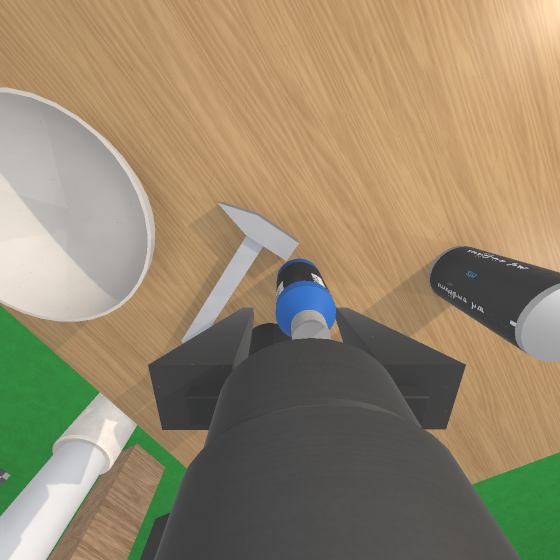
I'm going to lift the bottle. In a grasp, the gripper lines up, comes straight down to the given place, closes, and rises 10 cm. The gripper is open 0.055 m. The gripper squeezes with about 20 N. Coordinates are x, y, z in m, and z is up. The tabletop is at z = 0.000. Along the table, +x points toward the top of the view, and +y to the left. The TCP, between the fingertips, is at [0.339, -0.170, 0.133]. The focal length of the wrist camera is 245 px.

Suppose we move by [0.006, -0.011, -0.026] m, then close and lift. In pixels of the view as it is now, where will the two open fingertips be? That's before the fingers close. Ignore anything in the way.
[271, 290] and [343, 290]

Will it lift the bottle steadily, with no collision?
No.
